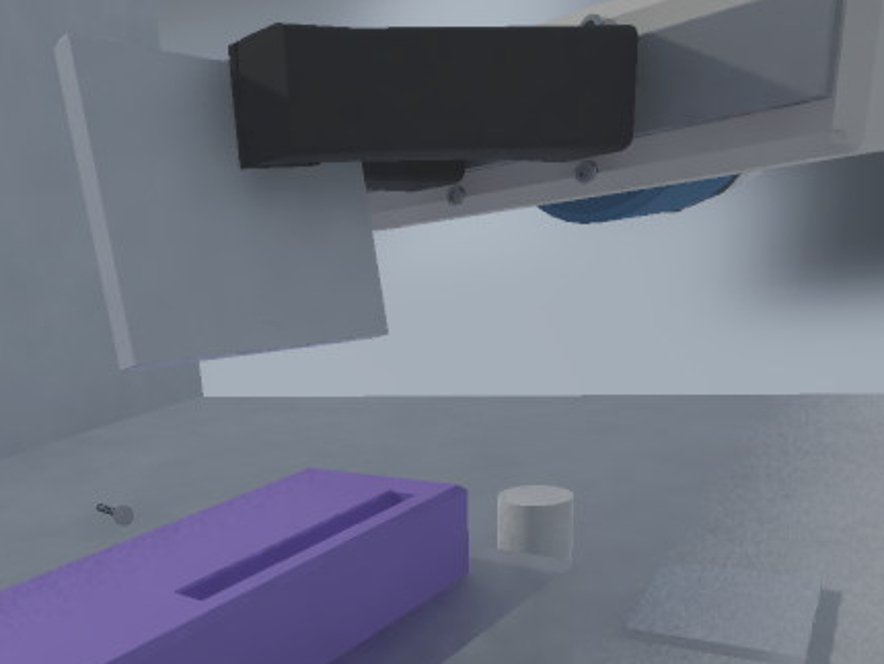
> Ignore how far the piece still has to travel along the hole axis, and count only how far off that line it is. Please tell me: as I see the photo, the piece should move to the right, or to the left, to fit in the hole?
To the right
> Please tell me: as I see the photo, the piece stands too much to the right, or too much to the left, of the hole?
Too much to the left
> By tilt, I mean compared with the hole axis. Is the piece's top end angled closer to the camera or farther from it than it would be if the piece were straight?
It's angled farther from the camera.
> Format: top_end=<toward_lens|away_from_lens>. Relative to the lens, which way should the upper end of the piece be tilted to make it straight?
top_end=toward_lens
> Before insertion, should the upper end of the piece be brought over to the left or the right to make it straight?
right
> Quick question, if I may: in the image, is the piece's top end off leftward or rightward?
It is off 5° leftward.
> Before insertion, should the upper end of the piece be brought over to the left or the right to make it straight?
right
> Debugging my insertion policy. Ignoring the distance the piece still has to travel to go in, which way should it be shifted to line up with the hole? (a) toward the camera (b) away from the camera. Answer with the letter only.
b
